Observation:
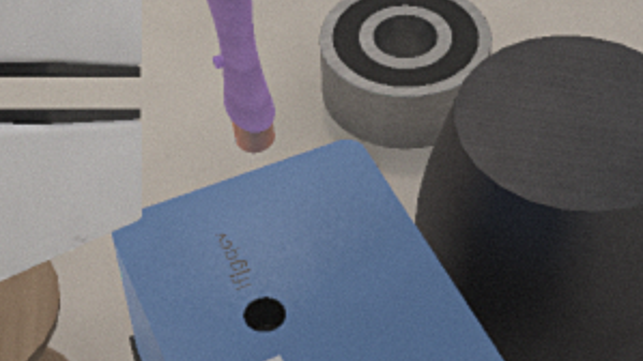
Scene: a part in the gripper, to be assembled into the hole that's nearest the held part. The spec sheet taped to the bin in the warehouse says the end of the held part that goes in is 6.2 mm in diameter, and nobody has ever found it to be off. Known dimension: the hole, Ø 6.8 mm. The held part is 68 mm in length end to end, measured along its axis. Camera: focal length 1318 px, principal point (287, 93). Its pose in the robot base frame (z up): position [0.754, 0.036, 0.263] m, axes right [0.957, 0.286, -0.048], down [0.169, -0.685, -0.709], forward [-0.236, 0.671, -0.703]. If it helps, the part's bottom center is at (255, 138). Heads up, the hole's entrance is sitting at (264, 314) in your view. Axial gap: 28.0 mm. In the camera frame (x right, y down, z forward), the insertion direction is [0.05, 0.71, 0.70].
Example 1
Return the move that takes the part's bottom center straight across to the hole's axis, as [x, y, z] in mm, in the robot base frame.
[3.7, -12.7, 0.0]

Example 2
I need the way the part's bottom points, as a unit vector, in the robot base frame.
[0.05, 0.05, -1.00]

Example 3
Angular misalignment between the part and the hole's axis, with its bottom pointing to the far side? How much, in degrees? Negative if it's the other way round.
2

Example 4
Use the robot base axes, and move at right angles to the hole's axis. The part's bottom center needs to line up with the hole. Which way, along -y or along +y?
-y

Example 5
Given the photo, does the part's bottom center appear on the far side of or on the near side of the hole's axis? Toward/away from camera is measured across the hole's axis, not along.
Far side

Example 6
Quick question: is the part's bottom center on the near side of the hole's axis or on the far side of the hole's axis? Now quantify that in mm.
13.1 mm to the far side

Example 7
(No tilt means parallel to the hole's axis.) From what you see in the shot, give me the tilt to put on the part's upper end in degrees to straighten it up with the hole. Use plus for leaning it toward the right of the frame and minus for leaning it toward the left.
4°

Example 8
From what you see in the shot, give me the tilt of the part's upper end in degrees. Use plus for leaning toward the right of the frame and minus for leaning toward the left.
-4°

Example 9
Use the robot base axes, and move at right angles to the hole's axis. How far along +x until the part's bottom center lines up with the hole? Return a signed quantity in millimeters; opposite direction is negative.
3.7

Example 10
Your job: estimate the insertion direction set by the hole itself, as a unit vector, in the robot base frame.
[0.00, 0.00, -1.00]
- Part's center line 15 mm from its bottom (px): (242, 72)
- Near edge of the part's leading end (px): (257, 153)
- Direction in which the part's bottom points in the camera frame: [0.11, 0.68, 0.72]
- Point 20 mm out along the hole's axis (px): (256, 237)
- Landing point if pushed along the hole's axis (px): (266, 250)
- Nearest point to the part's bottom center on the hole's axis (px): (253, 203)
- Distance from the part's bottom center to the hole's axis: 13.2 mm
